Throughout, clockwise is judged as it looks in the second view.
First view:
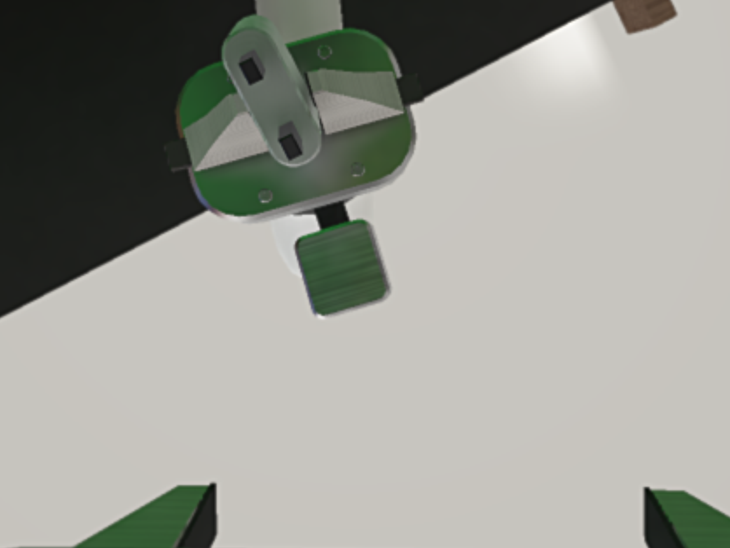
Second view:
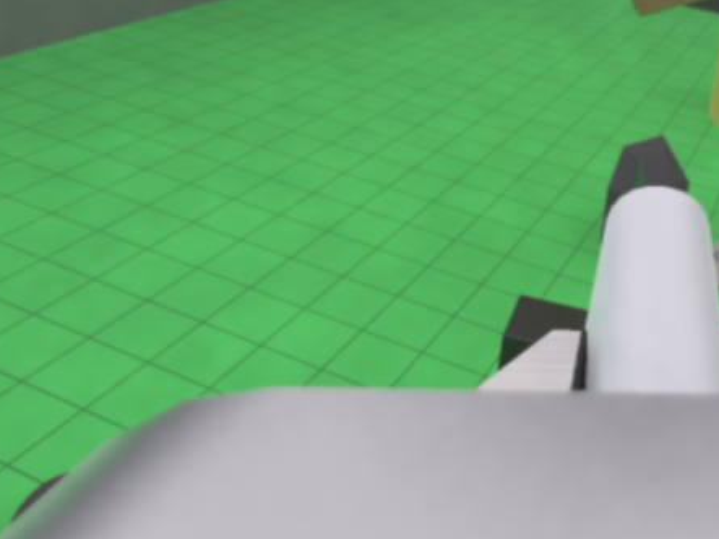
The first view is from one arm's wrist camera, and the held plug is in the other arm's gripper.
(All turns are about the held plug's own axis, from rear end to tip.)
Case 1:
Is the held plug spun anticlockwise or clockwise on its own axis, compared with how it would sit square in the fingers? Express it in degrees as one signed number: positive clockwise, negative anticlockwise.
11
